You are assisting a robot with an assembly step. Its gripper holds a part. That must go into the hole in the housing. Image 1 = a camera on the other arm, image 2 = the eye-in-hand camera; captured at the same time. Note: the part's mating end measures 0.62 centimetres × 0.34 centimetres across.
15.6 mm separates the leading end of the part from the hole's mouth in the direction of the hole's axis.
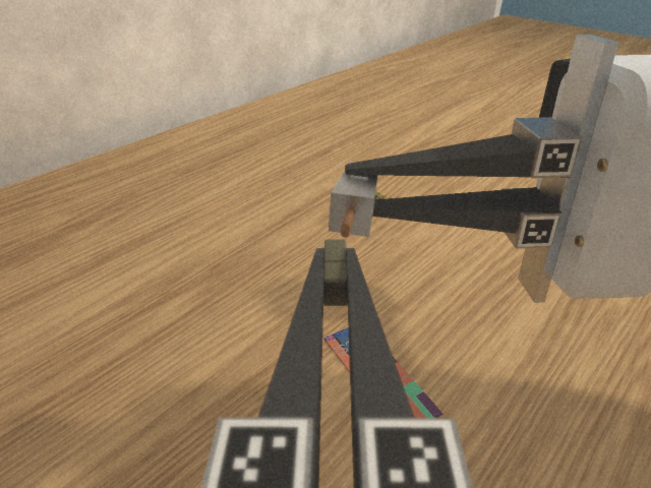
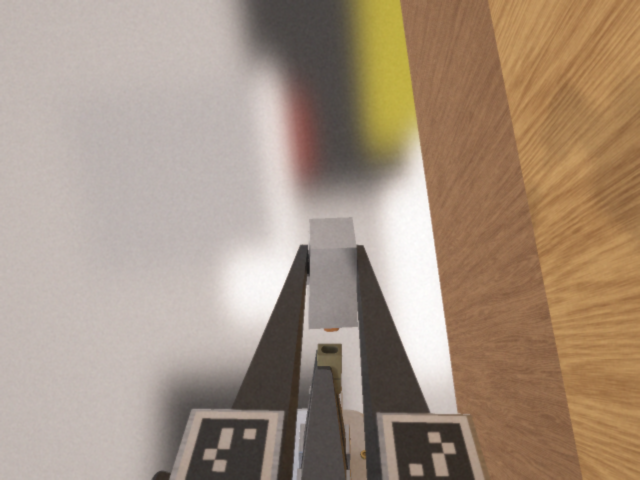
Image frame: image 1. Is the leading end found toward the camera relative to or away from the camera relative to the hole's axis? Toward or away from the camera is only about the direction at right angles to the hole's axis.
Away

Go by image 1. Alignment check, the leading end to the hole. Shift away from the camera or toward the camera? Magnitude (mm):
Toward, 0.7 mm

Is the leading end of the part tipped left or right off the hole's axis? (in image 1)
Left

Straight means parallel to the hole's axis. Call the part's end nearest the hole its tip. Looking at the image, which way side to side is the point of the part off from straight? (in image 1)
Left

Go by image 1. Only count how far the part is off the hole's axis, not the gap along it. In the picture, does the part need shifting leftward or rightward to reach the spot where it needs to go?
It needs shifting leftward.

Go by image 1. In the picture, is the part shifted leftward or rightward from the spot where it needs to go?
It's shifted rightward.
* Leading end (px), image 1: (345, 230)
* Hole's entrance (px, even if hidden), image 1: (335, 251)
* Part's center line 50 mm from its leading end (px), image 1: (363, 177)
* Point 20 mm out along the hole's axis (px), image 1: (335, 223)
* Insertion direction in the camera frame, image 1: [-0.02, 0.52, -0.86]
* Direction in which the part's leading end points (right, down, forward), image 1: [-0.20, 0.51, -0.84]
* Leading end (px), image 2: (331, 328)
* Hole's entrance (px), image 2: (329, 349)
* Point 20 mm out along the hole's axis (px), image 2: (330, 313)
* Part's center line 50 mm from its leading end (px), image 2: (332, 234)
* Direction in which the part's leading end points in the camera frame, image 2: [0.01, 0.71, 0.71]
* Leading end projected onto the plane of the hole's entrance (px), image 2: (331, 356)
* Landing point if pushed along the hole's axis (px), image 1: (346, 252)
